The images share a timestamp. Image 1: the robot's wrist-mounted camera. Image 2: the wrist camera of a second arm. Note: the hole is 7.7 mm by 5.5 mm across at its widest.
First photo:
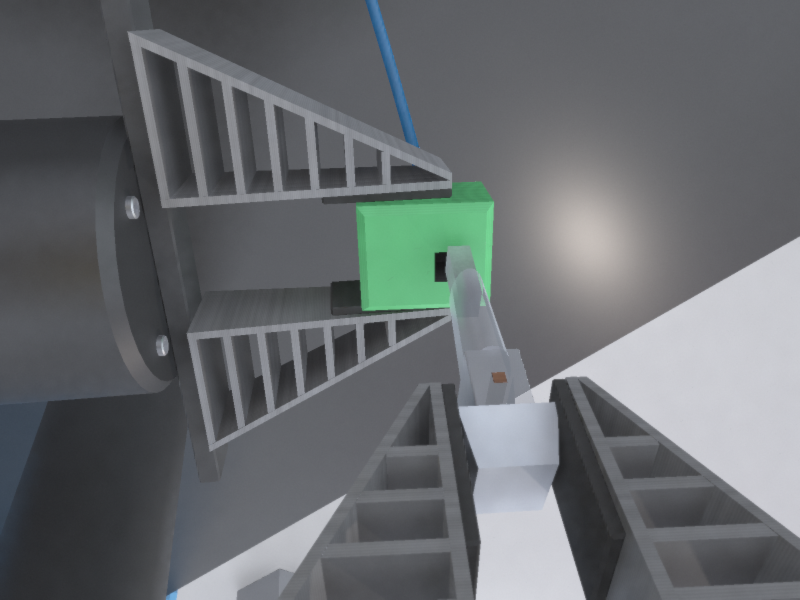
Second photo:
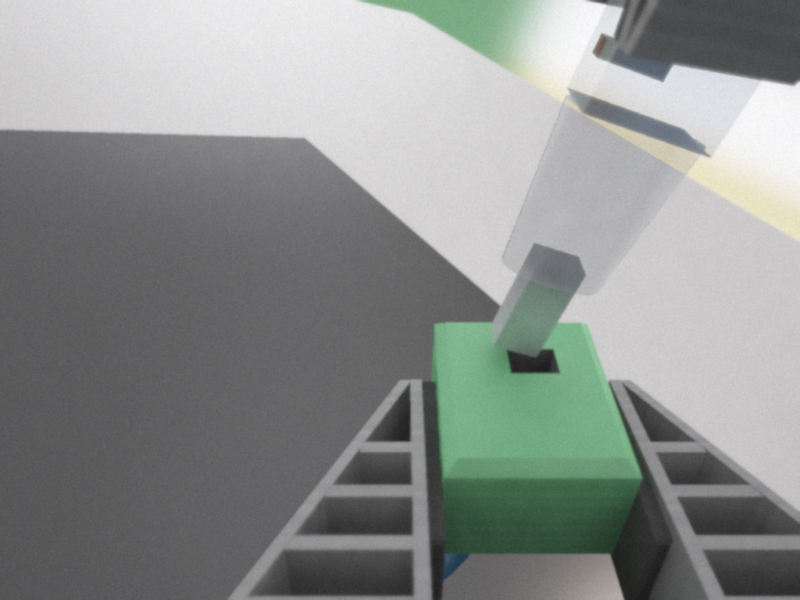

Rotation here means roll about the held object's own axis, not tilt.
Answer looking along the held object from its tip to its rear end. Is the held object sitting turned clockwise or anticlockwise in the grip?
anticlockwise
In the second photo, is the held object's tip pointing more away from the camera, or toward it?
away
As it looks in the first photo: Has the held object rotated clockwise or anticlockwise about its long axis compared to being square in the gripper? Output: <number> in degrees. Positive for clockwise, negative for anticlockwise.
+2
